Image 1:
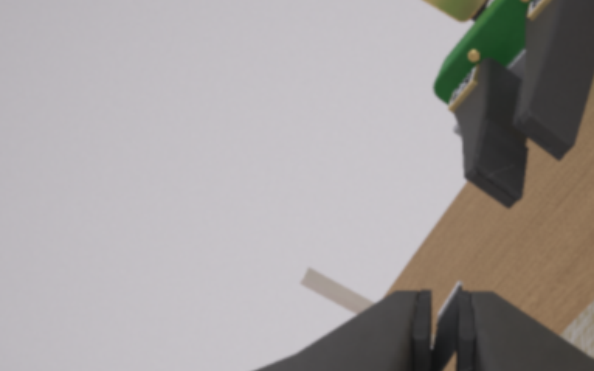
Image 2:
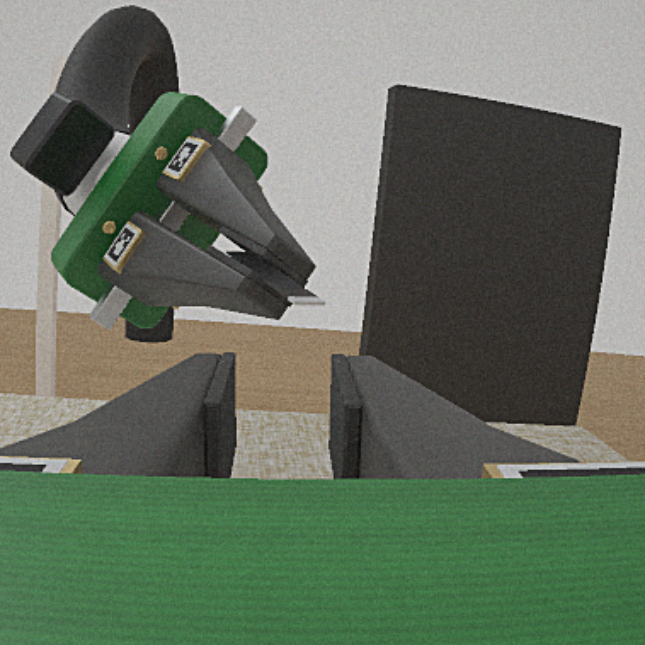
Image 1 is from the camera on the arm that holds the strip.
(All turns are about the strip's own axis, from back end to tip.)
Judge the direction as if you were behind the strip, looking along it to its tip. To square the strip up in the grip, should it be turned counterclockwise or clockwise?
counterclockwise
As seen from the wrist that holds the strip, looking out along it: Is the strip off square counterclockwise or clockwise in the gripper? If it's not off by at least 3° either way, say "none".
clockwise
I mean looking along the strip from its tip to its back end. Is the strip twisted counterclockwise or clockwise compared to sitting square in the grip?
counterclockwise
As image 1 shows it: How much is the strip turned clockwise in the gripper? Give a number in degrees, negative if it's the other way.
30.8
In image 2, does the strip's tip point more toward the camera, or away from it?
toward
